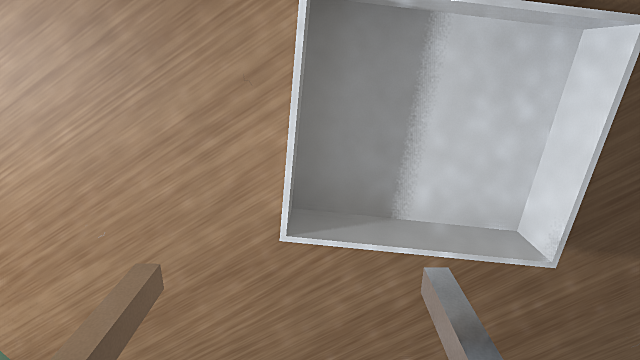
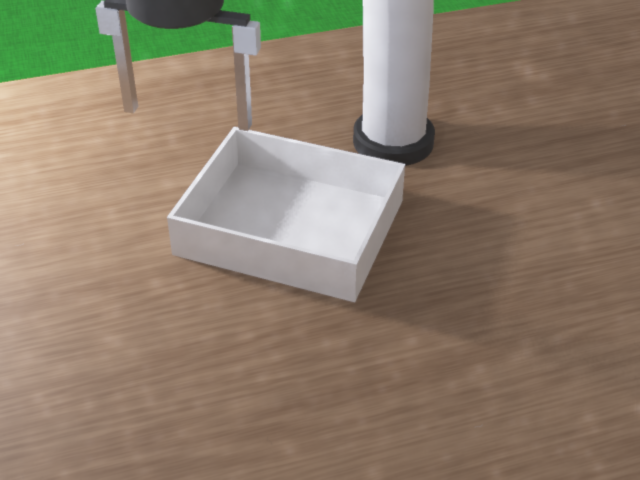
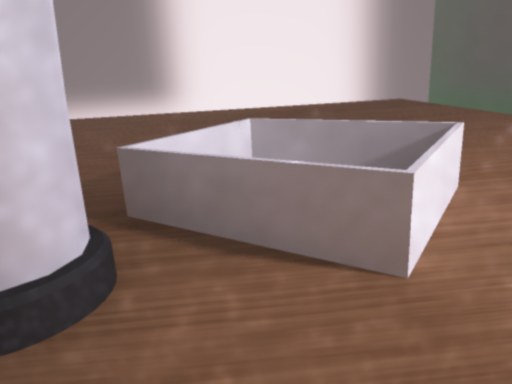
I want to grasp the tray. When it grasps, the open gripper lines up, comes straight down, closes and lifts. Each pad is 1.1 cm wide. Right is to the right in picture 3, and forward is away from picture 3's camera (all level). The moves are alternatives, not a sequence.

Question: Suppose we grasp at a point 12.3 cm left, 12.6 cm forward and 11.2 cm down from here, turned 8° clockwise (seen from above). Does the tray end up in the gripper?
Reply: No

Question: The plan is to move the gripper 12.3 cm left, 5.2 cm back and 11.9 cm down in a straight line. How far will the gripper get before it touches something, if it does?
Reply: About 16.9 cm

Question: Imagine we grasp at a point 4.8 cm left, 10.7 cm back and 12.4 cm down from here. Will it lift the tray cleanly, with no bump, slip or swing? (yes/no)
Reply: no

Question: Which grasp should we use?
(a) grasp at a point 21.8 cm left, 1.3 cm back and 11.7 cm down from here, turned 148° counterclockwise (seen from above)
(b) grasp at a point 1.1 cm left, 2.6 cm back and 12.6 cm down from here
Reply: (b)

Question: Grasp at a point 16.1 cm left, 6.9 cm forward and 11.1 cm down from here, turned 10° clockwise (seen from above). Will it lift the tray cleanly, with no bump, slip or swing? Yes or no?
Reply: Yes

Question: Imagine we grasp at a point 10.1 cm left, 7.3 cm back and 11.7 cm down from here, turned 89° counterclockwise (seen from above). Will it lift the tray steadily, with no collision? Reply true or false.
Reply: true

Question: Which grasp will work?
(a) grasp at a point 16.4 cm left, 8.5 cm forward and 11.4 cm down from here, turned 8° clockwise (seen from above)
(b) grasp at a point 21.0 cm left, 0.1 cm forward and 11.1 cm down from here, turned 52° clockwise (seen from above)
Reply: (a)

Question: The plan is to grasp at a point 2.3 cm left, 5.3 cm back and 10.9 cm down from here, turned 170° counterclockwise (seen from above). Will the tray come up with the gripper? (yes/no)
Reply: yes

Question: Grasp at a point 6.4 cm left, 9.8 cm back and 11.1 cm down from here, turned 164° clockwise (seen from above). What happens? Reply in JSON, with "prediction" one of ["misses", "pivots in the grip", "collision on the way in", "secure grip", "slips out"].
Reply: {"prediction": "slips out"}

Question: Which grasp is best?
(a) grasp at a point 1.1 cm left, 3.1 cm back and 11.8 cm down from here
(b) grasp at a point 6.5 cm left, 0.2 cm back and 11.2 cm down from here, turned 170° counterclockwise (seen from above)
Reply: (a)

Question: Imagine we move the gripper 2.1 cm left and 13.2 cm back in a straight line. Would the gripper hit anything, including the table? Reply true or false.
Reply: false
